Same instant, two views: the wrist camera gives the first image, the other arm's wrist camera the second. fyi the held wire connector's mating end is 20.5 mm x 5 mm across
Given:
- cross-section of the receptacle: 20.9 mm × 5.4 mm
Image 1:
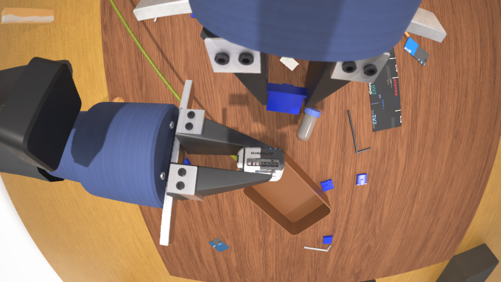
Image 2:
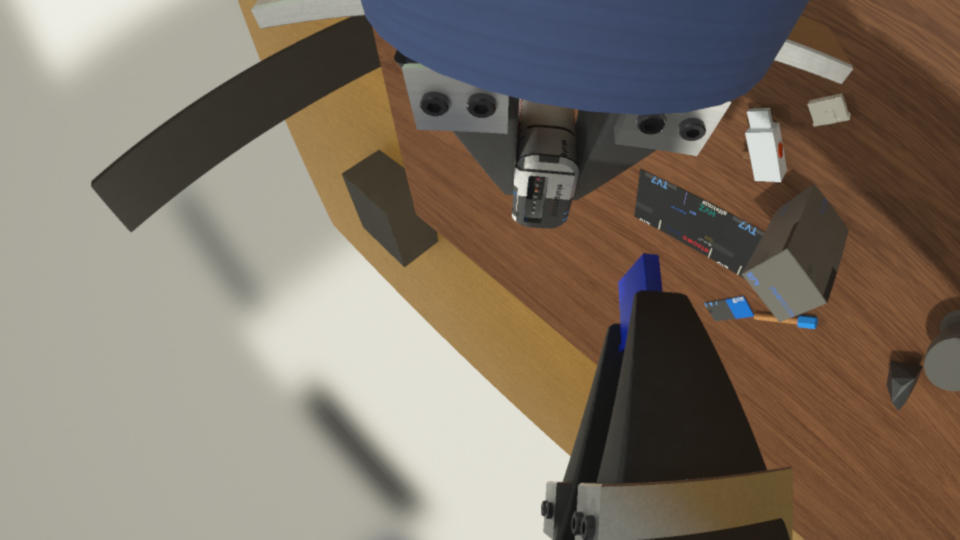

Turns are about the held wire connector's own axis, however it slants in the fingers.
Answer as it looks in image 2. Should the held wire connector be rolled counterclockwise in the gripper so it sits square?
yes

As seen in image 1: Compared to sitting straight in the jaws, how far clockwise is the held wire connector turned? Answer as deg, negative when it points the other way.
3

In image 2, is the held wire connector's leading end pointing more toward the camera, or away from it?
away

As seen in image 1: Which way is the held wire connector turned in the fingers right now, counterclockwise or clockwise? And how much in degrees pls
clockwise, 3°
